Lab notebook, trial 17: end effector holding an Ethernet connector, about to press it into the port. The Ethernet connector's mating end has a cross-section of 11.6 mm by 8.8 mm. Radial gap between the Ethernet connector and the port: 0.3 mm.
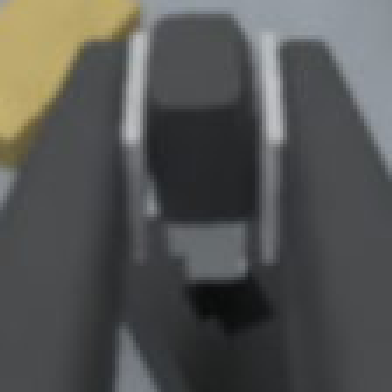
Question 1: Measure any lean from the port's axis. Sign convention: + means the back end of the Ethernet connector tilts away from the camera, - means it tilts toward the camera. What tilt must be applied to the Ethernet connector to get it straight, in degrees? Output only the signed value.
+3
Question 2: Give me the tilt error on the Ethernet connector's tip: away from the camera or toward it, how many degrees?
Away from the camera, 3°
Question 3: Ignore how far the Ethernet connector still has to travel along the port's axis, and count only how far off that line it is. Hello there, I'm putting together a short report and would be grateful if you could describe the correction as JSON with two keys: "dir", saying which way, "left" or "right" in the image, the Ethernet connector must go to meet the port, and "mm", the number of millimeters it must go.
{"dir": "right", "mm": 2}
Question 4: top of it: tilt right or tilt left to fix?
right
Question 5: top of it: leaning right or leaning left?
left
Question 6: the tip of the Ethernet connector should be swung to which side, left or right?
left
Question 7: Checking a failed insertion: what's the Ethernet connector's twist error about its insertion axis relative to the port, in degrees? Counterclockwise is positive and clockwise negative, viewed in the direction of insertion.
-26°
